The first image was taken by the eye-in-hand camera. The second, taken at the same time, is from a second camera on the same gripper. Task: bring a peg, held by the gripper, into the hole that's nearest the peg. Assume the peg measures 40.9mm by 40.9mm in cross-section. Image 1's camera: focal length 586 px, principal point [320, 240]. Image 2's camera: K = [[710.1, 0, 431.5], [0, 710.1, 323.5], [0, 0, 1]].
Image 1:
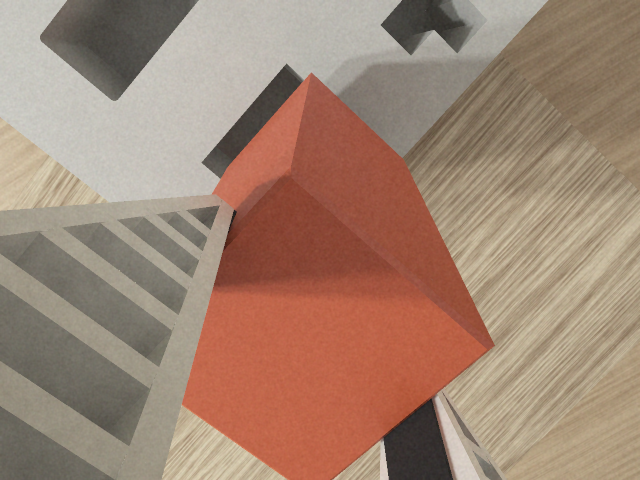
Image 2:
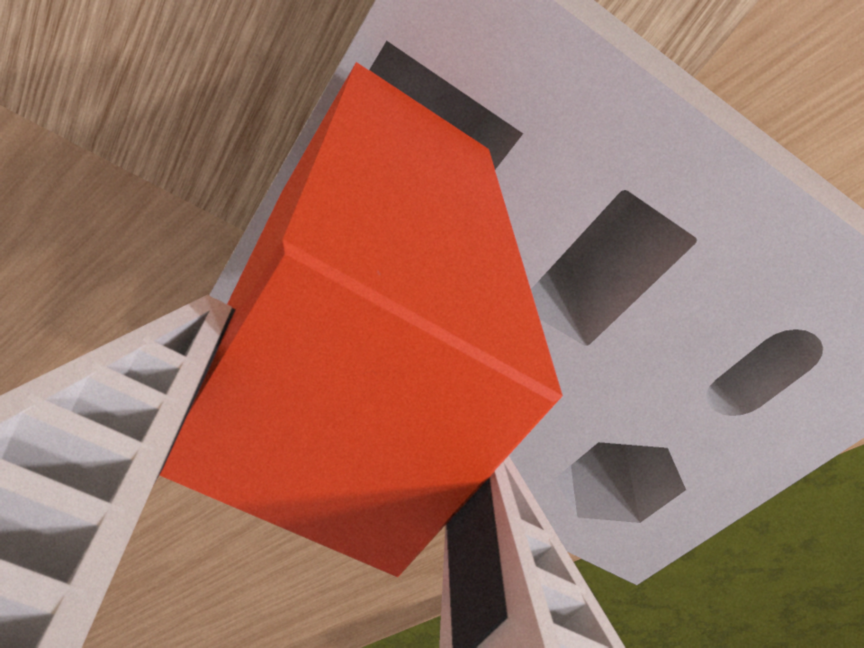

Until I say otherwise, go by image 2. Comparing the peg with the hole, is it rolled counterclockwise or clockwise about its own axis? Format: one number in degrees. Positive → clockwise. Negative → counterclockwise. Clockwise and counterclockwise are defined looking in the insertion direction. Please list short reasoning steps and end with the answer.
Across its tip, its midline runs from [320, 131] to [443, 206]
Matched to the hole, that would run from [320, 131] to [443, 206]
So it's rolled about 0°
Answer: 0

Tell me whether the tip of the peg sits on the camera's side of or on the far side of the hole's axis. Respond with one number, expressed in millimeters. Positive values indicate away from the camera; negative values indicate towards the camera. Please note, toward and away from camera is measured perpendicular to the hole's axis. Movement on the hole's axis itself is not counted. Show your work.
Tip at [383, 170], hole at [413, 152]
Gap along the axis ≈ 10.1 mm
Pushed straight in, it lands at [387, 154]
Its miss has a component of 8.5 px away from the camera
Scale that way ≈ 3.3 px/mm
Offset = 8.5 / 3.3 = 2.6 mm
Answer: 2.6

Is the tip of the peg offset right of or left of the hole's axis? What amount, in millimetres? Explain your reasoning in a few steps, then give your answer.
Tip at [383, 170], hole at [413, 152]
Gap along the axis ≈ 10.1 mm
Pushed straight in, it lands at [387, 154]
Its miss has a component of 24.3 px left
Scale that way ≈ 3.55 px/mm
Offset = 24.3 / 3.55 = 6.8 mm
Answer: 6.8 mm left

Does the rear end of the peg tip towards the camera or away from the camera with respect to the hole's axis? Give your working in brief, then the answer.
Tip at [383, 170]
50 mm back along its center line: [373, 244]
If it were straight, that would be at [356, 269]
The difference has a component of 26.9 px towards the camera
At about 3.94 px/mm, that's 26.9 / 3.94 = 6.8 mm
Its rear end leans asin(6.8 / 50) = 8° that way, so its tip points away from the camera
Answer: Towards

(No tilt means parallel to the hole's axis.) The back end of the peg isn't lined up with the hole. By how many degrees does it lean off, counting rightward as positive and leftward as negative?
+3°

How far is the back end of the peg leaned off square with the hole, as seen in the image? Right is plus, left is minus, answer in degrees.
3°
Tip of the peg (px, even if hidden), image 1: [315, 162]
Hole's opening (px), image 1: [292, 157]
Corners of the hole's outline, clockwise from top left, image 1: [286, 63], [381, 152], [297, 243], [201, 162]
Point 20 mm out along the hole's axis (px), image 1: [294, 166]
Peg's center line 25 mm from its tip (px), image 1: [314, 184]
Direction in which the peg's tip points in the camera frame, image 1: [0.01, -0.38, 0.93]
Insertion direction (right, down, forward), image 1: [-0.09, -0.27, 0.96]
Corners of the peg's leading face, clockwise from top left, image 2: [357, 66], [483, 149], [406, 260], [286, 190]
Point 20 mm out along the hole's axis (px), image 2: [406, 184]
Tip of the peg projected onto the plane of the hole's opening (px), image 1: [313, 158]
